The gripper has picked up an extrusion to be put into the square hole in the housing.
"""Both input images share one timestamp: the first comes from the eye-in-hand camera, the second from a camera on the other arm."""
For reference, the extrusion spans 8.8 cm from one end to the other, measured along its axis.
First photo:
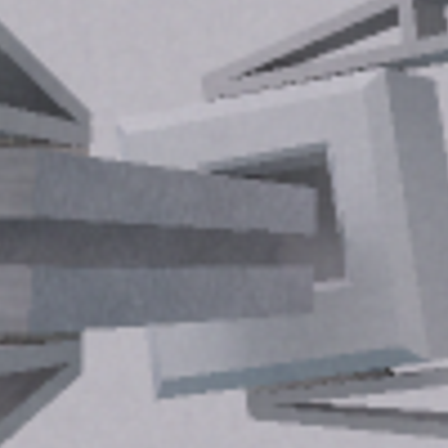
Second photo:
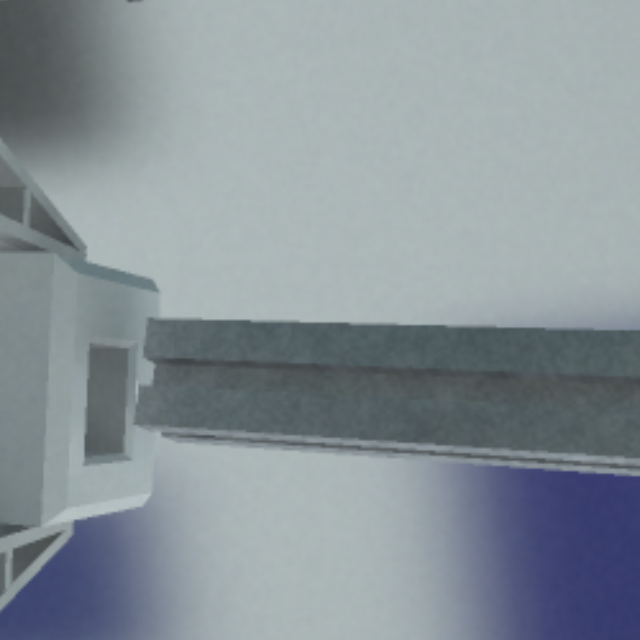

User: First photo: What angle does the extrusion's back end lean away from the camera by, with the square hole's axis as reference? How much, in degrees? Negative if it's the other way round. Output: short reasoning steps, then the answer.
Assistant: If it were straight, the extrusion would be seen about 21° from end-on
It's seen about 17° from end-on
Its back end leans 21 - 17 = 4° towards the camera, so its tip points away from the camera
Final answer: -4
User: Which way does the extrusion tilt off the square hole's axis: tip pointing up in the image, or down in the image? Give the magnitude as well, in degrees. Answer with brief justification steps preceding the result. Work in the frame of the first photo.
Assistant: Tip at [254, 248]
50 mm back along its center line: [110, 244]
If it were straight, that would be at [77, 253]
The difference has a component of 9.0 px up in the image
At about 10.11 px/mm, that's 9.0 / 10.11 = 0.9 mm
Its back end leans asin(0.9 / 50) = 1° that way, so its tip points down in the image
Final answer: 1 degree down
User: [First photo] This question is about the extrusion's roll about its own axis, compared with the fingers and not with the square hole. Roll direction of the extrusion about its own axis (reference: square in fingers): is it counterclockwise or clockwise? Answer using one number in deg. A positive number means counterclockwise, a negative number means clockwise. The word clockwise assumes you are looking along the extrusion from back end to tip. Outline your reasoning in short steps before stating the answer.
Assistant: Across its tip, its midline runs from [252, 311] to [256, 186]
Square in the fingers, that would run from [252, 311] to [256, 186]
So it's rolled about 0°
Final answer: 0
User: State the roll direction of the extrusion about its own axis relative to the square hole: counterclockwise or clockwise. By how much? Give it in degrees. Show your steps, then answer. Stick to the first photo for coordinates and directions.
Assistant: Across its tip, its midline runs from [252, 311] to [256, 186]
Matched to the square hole, that would run from [263, 310] to [245, 187]
So it's rolled about 11° clockwise
Final answer: 11 degrees clockwise
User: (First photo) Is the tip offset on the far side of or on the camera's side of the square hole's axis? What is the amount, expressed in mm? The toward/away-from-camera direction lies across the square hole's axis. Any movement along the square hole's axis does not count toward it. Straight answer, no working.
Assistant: 0.3 mm to the camera's side
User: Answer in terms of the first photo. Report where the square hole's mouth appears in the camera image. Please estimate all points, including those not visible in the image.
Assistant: [273, 224]
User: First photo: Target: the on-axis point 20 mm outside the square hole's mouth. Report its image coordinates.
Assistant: [214, 223]
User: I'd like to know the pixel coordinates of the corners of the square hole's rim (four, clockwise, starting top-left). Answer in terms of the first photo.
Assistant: [205, 171], [324, 150], [343, 278], [223, 297]
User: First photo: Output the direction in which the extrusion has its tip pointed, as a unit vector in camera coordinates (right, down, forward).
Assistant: [0.32, 0.04, 0.95]
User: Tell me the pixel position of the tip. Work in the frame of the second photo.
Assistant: [162, 381]
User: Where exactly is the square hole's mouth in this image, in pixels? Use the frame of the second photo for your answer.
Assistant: [112, 400]
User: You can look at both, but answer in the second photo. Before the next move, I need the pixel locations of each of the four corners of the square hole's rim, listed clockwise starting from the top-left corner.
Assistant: [92, 342], [135, 348], [130, 453], [87, 457]
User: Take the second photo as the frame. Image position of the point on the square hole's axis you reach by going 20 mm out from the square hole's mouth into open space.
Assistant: [244, 407]
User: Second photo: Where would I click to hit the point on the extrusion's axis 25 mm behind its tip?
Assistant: [331, 390]
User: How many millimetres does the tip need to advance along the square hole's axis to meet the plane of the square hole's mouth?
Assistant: 7.6 mm
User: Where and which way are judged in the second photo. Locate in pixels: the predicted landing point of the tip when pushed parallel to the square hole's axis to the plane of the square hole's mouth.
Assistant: [113, 379]
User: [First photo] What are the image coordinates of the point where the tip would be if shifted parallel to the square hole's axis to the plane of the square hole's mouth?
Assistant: [275, 248]
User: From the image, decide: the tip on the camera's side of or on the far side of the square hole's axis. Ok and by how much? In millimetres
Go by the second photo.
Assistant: 0.1 mm to the far side
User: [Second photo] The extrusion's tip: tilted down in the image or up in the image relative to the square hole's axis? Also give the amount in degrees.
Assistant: 0 degrees
